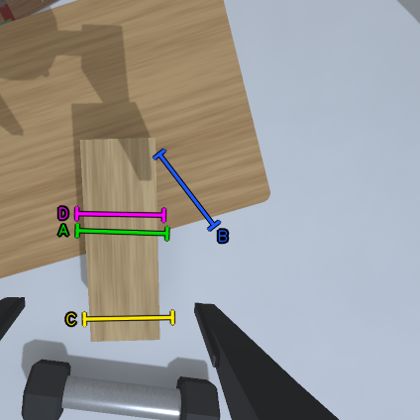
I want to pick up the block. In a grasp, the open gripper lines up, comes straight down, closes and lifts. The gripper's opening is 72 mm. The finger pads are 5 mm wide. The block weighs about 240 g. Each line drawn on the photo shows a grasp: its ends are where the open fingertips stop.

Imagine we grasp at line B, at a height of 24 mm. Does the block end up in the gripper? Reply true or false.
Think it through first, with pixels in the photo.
Open fingertips: (159, 154) and (213, 225)
Way in: a finger hits the block at (155, 150).
Answer: false
